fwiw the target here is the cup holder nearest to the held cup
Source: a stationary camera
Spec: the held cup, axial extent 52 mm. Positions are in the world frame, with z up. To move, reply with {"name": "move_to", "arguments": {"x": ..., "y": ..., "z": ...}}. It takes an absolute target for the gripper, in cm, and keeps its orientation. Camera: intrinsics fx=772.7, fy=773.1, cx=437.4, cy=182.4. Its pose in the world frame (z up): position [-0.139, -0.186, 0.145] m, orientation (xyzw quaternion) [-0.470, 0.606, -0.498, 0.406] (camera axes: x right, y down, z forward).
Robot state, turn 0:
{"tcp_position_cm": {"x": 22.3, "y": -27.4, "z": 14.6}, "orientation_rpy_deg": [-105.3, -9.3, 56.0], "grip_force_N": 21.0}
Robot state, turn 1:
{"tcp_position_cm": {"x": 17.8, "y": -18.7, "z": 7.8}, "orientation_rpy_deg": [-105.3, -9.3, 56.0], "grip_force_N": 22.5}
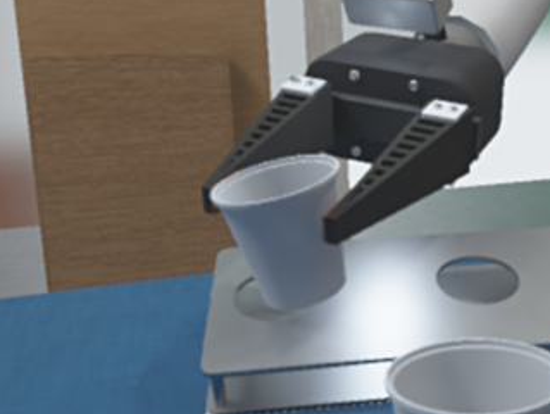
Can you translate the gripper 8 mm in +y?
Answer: {"name": "move_to", "arguments": {"x": 17.8, "y": -17.9, "z": 7.8}}

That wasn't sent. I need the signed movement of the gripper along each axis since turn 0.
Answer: {"x": -4.5, "y": 8.7, "z": -6.8}
